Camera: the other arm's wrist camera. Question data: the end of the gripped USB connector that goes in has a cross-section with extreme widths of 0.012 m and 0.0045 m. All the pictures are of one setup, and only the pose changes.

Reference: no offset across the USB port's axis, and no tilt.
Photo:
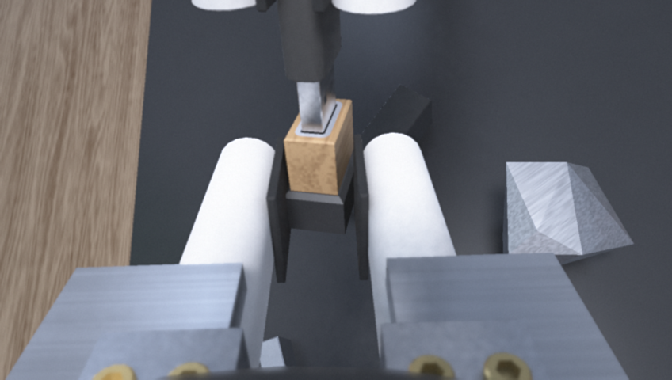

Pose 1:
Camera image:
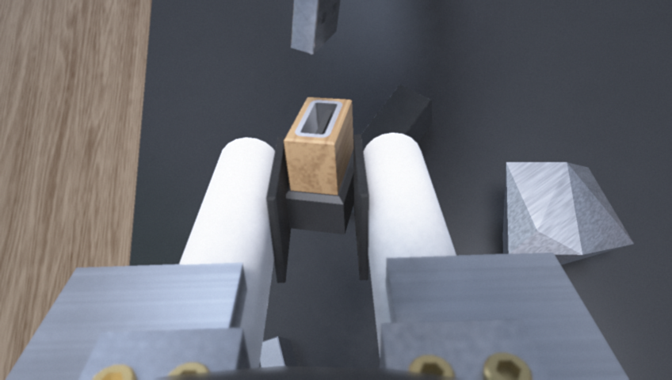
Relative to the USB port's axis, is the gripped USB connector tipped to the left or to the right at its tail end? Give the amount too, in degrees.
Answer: Right, 10°

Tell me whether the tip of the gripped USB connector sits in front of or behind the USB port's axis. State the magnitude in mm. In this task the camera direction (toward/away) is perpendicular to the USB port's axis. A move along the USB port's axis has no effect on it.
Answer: 0 mm

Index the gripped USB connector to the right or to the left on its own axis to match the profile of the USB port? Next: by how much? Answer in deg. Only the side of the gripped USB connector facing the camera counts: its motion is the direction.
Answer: Right, 8°

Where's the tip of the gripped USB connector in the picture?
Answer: (314, 40)

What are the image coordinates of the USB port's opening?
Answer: (319, 117)

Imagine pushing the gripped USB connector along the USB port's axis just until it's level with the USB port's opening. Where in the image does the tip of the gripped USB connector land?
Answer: (320, 117)

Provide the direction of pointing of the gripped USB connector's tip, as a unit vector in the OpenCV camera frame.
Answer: [-0.12, 0.75, 0.66]

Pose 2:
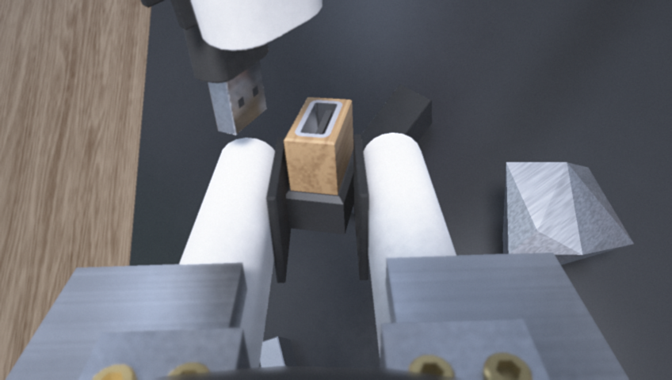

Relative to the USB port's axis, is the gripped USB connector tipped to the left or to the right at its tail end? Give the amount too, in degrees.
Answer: Right, 1°

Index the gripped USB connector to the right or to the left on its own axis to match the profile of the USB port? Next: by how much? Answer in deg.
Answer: Right, 12°

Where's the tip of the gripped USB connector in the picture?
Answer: (243, 120)

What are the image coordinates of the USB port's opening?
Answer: (319, 117)

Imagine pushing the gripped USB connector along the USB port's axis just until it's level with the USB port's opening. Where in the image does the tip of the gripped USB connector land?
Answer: (243, 121)

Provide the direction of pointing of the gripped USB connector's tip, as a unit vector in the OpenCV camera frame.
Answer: [0.04, 0.80, 0.60]

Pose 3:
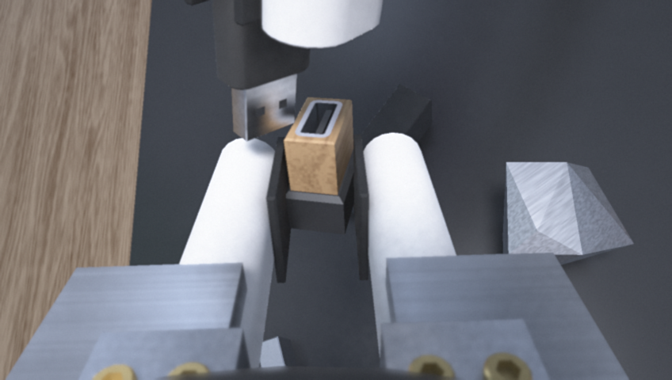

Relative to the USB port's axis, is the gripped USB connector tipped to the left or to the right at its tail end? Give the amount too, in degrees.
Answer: Right, 8°

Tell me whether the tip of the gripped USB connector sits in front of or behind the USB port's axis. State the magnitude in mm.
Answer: In front, 3 mm

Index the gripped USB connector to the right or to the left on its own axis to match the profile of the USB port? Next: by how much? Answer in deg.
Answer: Right, 34°

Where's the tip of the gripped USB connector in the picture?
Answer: (264, 127)

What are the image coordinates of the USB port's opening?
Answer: (319, 117)

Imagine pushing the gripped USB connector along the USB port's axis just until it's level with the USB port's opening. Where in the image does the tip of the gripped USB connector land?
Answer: (265, 132)

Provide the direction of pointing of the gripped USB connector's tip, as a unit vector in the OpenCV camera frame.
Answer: [-0.10, 0.76, 0.64]

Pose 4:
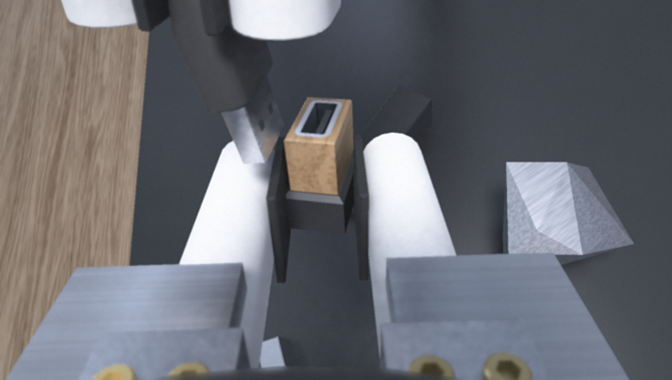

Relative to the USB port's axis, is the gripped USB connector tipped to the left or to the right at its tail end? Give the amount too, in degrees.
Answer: Left, 10°

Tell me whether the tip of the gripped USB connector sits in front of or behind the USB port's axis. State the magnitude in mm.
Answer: In front, 12 mm

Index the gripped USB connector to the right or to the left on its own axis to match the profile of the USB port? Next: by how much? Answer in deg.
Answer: Left, 2°

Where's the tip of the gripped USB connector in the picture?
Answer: (264, 144)

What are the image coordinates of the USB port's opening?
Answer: (319, 117)

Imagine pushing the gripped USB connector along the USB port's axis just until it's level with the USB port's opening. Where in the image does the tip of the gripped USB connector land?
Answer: (267, 157)

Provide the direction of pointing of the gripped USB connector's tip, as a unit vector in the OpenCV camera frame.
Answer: [0.23, 0.76, 0.61]

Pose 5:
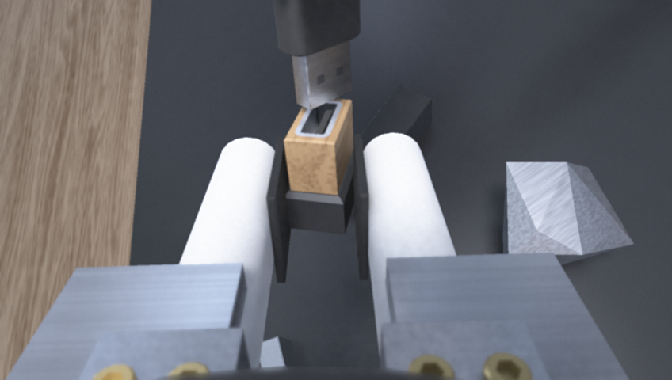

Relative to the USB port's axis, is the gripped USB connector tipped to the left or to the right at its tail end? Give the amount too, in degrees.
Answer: 0°

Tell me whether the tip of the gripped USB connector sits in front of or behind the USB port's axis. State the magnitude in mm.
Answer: Behind, 4 mm

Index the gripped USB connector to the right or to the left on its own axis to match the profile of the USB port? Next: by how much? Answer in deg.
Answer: Right, 34°

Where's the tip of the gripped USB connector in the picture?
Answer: (324, 97)

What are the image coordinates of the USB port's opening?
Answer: (319, 117)

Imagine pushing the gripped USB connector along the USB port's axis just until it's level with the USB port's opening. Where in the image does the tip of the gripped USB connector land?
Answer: (325, 107)

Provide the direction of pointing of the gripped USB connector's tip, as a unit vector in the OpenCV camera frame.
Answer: [0.05, 0.80, 0.60]

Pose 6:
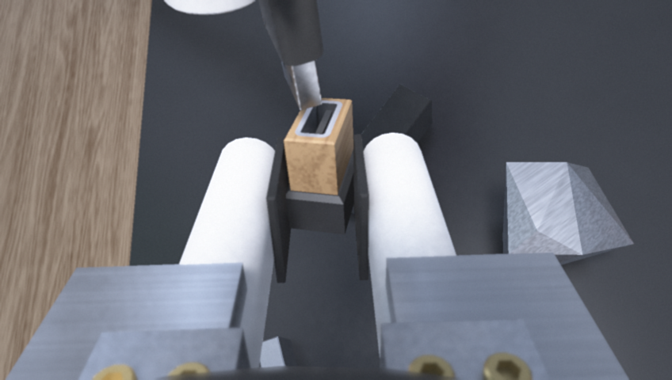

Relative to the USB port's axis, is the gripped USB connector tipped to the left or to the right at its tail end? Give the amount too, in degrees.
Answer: Left, 4°

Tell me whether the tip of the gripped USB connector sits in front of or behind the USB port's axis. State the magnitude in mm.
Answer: Behind, 1 mm

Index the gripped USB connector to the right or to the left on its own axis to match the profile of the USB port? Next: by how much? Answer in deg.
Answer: Left, 31°

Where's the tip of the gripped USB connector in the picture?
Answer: (302, 90)

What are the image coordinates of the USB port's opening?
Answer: (319, 117)

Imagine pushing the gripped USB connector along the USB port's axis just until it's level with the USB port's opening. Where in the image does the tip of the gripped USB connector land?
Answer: (305, 117)

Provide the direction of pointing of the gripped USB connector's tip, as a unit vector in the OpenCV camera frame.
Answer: [0.10, 0.63, 0.77]
